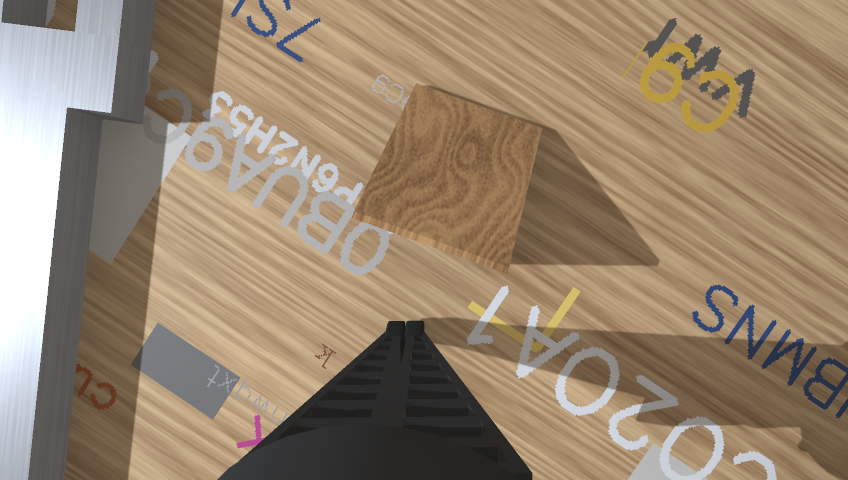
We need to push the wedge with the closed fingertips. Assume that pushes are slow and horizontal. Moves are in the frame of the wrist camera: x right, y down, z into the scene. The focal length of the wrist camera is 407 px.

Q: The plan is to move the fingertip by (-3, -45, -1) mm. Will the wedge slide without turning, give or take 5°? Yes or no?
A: No

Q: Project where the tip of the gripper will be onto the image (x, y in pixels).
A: (396, 202)

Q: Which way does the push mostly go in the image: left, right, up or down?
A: up

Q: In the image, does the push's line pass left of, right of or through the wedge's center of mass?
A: Left of it

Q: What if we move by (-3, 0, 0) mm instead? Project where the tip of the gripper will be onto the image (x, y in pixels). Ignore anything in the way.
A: (398, 331)
